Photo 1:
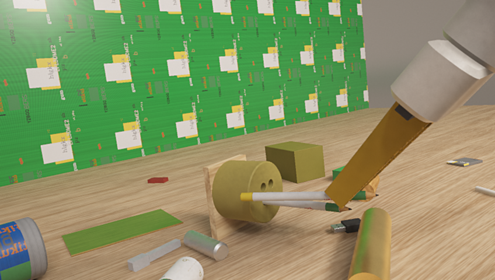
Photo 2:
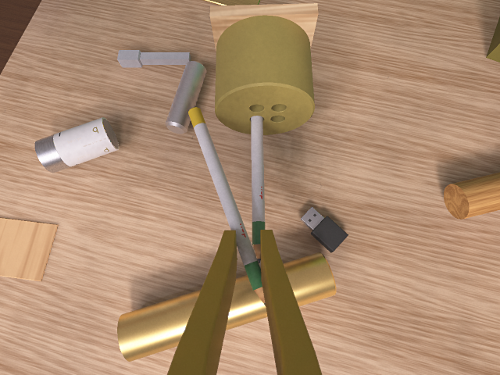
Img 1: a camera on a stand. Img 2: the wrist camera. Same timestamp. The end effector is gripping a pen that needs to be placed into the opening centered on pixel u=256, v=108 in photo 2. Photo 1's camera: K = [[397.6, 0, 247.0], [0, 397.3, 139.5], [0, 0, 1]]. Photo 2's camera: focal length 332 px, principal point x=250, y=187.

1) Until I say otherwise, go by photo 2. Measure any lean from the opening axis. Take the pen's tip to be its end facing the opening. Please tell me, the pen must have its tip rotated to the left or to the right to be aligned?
To the right.
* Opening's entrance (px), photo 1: x=263, y=187
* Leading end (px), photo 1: x=241, y=197
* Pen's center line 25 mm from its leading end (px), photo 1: x=266, y=196
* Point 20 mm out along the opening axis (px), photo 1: x=280, y=188
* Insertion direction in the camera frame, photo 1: [-0.80, 0.01, 0.61]
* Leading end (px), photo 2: x=193, y=110
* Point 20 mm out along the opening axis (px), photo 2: x=257, y=137
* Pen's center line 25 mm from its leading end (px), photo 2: x=206, y=144
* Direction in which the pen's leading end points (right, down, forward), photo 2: [-0.35, -0.90, 0.27]
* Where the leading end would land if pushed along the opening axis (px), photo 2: x=194, y=108
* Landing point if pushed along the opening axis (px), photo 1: x=240, y=196
